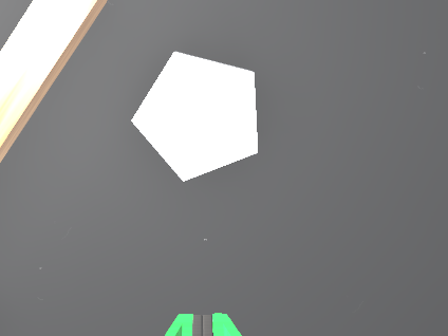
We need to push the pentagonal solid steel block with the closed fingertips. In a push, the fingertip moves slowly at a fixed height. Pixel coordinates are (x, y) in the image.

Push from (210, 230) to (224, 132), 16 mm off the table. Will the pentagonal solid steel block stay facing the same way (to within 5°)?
No.
